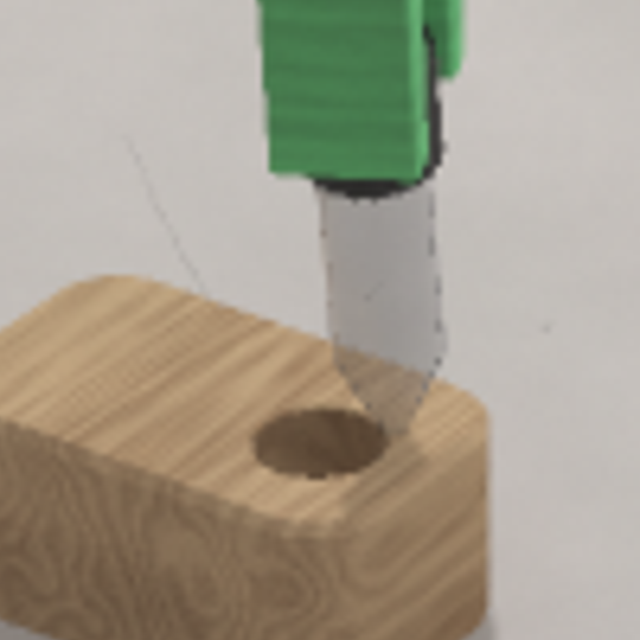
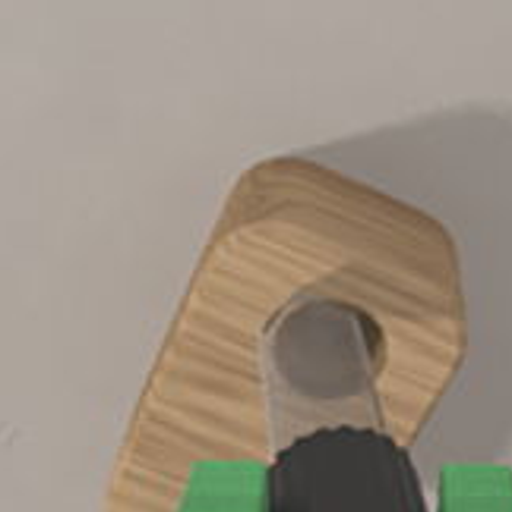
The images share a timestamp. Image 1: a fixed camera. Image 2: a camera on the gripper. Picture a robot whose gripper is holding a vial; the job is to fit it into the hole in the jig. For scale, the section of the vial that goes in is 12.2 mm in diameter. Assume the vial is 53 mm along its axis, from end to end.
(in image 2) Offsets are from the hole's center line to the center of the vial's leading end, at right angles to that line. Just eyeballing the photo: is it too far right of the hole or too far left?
It's too far left.

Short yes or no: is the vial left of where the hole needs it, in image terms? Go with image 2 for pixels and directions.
Yes

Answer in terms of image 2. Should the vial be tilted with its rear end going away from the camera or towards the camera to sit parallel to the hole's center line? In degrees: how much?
towards, 1°

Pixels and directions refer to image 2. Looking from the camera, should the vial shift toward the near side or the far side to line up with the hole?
Far side

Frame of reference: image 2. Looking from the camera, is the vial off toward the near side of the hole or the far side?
Near side

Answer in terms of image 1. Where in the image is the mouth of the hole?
(319, 441)

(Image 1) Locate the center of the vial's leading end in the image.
(395, 426)

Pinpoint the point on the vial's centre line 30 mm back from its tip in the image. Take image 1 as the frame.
(377, 215)

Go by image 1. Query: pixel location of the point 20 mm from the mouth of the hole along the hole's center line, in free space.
(318, 284)

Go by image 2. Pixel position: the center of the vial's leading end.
(302, 299)

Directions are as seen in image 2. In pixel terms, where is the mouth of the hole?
(330, 352)

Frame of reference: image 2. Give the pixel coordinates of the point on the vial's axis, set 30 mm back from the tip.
(329, 440)

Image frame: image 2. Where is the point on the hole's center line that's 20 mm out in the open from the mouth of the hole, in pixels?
(322, 438)

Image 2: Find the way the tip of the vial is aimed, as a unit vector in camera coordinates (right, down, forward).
[-0.12, -0.55, 0.83]

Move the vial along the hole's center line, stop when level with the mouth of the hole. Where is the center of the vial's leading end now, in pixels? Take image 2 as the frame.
(302, 297)

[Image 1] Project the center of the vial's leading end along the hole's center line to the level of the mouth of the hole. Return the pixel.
(395, 430)
